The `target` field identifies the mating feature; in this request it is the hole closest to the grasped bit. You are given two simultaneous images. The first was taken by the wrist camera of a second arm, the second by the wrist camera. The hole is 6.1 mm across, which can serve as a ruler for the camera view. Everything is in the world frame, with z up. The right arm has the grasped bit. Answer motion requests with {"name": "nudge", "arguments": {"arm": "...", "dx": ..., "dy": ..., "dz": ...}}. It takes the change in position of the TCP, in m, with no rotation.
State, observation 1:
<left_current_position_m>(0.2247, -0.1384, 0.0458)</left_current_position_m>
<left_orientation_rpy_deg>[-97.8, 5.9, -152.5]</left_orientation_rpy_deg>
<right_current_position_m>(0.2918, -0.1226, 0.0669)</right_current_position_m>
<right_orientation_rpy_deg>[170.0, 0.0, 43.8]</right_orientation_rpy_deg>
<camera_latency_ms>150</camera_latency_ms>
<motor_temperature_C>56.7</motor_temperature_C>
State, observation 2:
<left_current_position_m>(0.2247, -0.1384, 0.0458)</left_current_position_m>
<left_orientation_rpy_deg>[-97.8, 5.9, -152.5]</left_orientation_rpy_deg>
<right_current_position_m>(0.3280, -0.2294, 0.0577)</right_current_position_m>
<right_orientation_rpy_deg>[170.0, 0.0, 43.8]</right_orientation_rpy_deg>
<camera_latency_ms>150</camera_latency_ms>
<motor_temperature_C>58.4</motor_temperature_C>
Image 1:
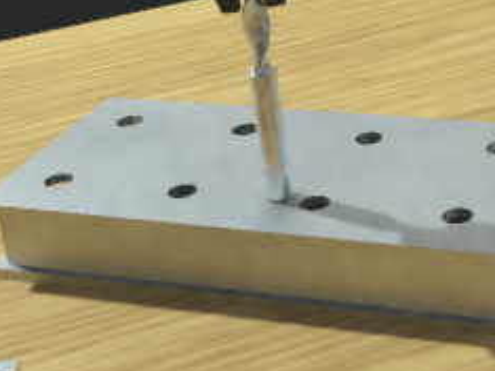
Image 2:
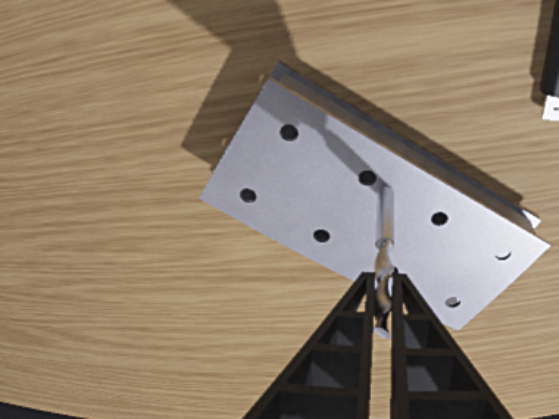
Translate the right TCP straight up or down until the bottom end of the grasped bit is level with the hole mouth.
{"name": "nudge", "arguments": {"arm": "right", "dx": 0.0000, "dy": 0.0000, "dz": -0.0002}}
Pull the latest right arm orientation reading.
[170.0, 0.0, 43.8]
